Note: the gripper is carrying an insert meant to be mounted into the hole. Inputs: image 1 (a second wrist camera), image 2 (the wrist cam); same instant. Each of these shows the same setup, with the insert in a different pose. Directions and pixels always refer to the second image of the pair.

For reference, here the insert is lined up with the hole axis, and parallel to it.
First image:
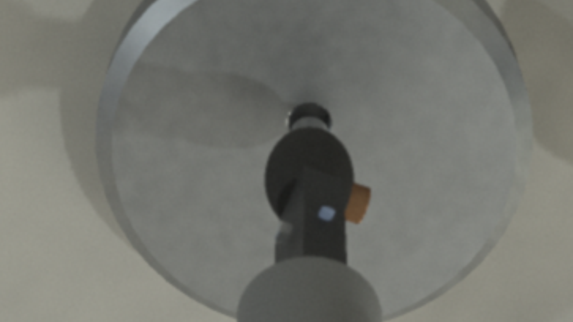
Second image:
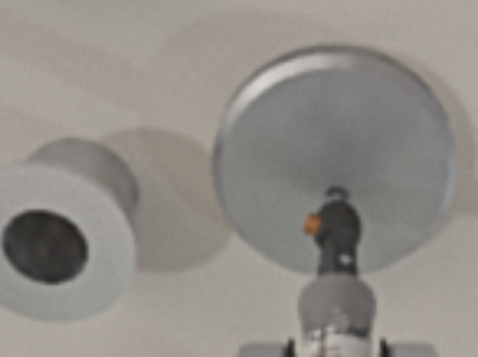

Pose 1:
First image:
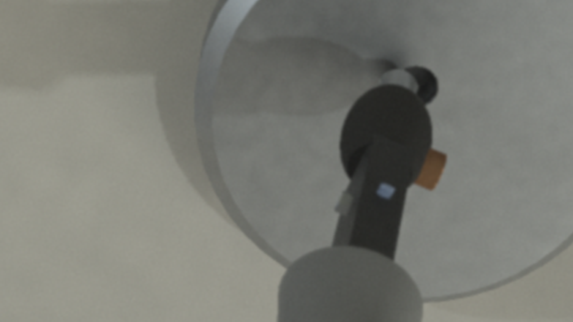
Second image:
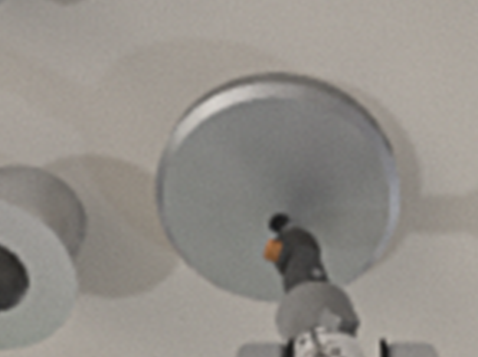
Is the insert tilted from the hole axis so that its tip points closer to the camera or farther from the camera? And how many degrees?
Farther, 8 degrees

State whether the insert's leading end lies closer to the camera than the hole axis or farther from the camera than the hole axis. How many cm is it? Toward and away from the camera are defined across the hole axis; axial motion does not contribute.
Farther, 0.07 cm
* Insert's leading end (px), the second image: [290, 233]
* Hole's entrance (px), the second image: [280, 224]

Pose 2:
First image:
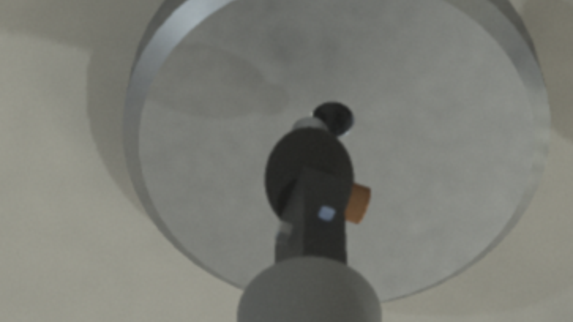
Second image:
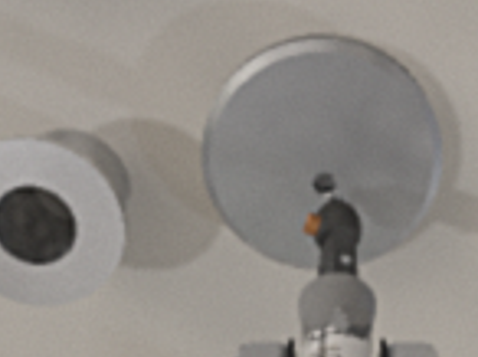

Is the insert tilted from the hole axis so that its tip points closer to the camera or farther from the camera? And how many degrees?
Closer, 7 degrees

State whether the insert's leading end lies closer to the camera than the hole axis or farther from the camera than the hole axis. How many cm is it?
Farther, 0.18 cm
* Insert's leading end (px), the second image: [337, 203]
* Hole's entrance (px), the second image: [324, 184]
